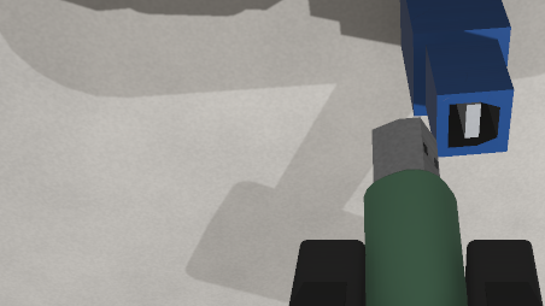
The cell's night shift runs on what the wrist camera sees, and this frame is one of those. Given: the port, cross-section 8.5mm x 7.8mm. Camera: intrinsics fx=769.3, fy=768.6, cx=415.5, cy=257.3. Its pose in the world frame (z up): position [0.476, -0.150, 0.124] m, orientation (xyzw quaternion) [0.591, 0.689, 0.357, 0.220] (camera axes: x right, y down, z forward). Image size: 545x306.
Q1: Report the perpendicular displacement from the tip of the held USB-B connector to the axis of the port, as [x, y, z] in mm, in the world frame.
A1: [-1.7, 10.4, 0.0]
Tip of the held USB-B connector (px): (406, 136)
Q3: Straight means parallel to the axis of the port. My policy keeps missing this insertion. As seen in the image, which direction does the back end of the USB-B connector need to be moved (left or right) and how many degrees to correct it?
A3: Right, 5 degrees
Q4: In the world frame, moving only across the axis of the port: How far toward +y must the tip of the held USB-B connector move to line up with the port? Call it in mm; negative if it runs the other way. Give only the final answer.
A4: +10.4
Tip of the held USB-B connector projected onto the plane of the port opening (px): (404, 127)
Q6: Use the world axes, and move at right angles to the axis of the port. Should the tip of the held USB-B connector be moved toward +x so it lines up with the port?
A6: No
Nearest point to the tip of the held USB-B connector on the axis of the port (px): (475, 133)
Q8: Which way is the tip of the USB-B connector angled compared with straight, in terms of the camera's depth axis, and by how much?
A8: Toward the camera, 5°
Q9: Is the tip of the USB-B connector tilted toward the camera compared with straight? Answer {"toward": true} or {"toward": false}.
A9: {"toward": true}
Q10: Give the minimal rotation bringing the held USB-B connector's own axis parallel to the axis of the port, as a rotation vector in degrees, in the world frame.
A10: [-2, -6, 0]
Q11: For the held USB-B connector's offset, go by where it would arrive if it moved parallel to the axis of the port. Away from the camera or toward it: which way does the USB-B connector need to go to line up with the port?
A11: away
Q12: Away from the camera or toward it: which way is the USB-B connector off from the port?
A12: toward
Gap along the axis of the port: 2.1 mm
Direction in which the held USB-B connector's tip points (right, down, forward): [-0.05, -0.82, 0.57]
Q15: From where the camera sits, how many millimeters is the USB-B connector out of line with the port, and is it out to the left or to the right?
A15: 10.3 mm, to the left
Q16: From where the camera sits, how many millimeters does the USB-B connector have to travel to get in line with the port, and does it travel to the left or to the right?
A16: 10.3 mm, to the right
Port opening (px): (473, 124)
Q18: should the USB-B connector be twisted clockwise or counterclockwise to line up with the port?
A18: clockwise
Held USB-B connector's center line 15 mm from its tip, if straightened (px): (418, 207)
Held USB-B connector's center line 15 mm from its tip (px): (411, 215)
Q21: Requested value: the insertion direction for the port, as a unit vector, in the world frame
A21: [0.00, 0.00, -1.00]
